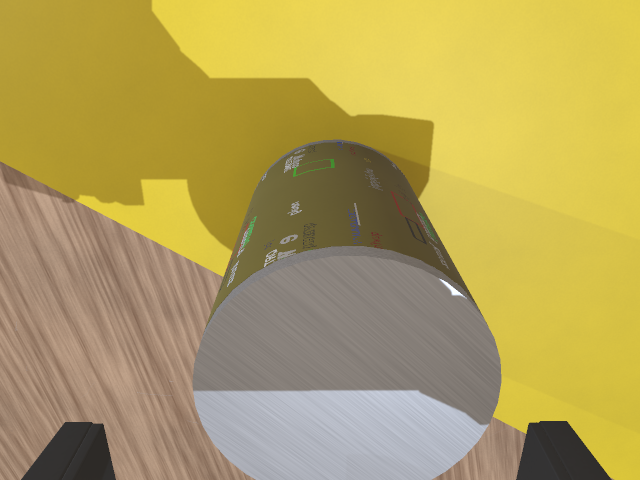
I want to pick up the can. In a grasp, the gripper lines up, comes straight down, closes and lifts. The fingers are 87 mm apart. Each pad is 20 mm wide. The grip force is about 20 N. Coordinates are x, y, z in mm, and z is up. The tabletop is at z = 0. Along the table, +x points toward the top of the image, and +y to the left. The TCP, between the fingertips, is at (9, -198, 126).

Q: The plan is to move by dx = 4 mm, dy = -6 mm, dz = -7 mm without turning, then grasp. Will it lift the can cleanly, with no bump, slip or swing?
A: No.
